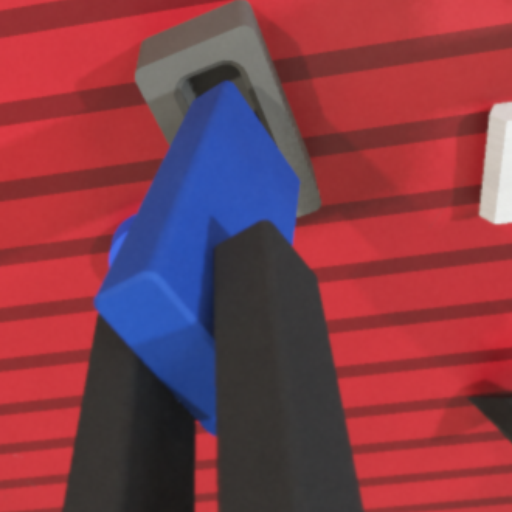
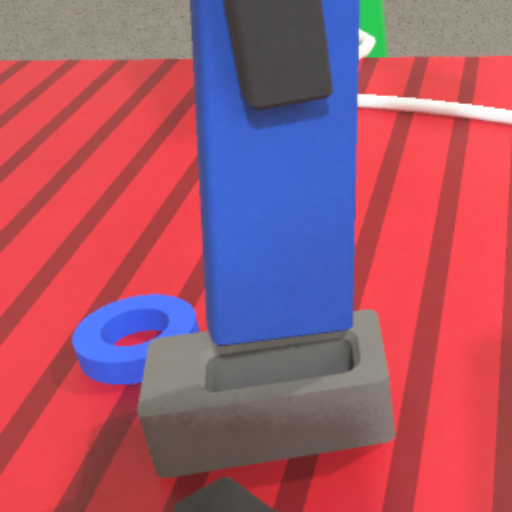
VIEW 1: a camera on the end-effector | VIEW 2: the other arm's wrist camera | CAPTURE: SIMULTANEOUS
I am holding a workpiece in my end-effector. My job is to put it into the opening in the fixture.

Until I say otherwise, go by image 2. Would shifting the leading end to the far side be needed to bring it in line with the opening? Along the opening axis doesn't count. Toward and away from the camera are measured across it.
Yes

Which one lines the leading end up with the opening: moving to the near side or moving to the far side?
Far side

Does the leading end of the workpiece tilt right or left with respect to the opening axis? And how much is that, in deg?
8° left

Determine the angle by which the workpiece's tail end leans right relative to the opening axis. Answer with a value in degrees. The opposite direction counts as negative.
8

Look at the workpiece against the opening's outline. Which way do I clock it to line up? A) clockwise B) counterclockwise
A

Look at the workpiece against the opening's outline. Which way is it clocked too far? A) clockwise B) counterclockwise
B

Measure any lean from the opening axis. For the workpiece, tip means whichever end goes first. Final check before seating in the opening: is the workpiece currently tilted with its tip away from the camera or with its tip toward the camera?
It is tilted with its tip 7° toward the camera.

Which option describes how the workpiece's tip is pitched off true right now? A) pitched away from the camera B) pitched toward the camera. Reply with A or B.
B

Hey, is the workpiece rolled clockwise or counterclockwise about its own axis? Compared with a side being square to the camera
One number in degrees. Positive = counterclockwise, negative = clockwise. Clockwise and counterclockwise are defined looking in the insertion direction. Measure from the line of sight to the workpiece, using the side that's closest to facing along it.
13
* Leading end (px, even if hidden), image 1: (246, 144)
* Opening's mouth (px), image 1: (232, 133)
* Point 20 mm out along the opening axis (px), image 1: (234, 168)
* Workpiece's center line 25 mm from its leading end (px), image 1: (234, 186)
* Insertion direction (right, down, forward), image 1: [0.00, -0.61, 0.79]
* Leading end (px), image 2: (280, 327)
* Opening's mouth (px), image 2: (279, 358)
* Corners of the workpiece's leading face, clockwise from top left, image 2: (208, 325), (338, 310), (351, 329), (217, 346)
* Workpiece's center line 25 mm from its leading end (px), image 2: (279, 242)
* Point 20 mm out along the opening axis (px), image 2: (267, 300)
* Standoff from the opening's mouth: 13.8 mm
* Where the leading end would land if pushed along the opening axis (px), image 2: (288, 368)
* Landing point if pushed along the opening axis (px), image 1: (244, 121)

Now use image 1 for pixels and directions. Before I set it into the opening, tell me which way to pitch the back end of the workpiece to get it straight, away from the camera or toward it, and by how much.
Away from the camera by 5°
